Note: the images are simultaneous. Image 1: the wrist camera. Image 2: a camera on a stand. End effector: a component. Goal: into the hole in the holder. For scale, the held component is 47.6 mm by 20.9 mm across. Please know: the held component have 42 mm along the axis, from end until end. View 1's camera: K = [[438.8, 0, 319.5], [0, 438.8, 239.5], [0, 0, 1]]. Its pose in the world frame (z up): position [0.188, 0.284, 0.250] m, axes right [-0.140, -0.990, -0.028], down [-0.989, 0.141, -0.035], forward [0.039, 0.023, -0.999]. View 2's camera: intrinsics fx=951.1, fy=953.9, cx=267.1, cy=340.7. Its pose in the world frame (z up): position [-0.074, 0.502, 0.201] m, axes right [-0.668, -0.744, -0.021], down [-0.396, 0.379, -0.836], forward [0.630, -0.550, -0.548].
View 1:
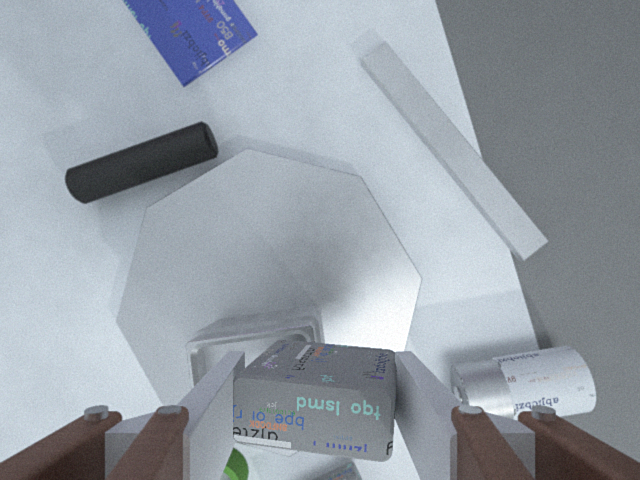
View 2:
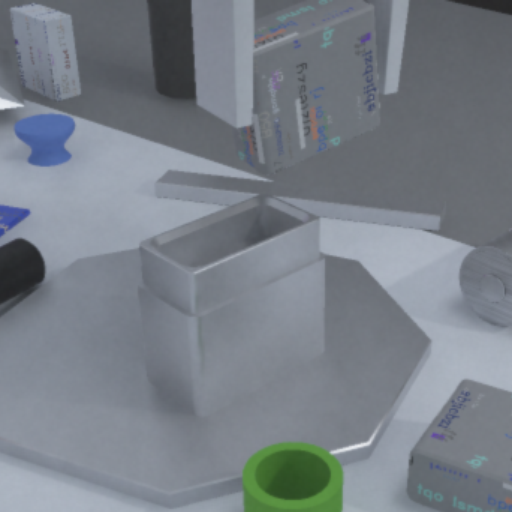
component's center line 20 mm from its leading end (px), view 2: (302, 85)
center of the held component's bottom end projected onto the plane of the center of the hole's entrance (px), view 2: (308, 199)
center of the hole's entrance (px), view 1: (252, 366)
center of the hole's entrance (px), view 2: (231, 229)
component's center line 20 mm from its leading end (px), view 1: (323, 389)
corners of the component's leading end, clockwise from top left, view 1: (275, 340), (395, 351), (393, 402), (274, 389)

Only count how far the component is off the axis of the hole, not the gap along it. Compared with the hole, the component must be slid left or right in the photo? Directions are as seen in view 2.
Left

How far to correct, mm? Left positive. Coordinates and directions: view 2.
26 mm

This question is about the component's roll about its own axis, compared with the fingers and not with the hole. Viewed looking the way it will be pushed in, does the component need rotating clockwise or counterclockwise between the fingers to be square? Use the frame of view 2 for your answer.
counterclockwise

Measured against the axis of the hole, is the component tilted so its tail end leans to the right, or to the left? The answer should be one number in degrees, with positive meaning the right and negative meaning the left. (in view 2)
-6.0
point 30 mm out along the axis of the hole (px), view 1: (237, 387)

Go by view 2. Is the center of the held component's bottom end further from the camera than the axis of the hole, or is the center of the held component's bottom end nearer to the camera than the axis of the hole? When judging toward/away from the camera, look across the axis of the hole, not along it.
further

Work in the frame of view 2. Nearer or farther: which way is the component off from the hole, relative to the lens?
Farther
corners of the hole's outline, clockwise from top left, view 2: (151, 242), (264, 197), (307, 217), (193, 266)
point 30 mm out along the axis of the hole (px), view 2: (227, 142)
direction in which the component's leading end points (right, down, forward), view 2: [0.12, 0.74, 0.66]

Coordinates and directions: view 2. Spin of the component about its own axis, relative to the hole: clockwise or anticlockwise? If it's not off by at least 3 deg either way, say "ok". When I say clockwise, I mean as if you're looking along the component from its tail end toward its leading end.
clockwise

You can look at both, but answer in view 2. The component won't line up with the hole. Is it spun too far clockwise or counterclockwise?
It's spun 10.4° too far clockwise.
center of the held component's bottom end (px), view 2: (308, 140)

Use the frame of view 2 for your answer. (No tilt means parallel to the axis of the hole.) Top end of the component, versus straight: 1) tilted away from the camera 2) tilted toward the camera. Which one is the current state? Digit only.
2

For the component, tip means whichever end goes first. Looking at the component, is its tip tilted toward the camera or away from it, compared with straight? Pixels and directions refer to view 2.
away
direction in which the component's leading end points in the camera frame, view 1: [0.19, -0.03, 0.98]
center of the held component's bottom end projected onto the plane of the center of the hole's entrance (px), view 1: (333, 357)
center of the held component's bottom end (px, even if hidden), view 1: (333, 370)

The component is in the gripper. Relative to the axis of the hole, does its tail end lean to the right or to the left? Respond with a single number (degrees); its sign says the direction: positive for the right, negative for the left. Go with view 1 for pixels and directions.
-9.6

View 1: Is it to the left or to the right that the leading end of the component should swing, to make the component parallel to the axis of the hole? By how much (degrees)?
9.6 deg left
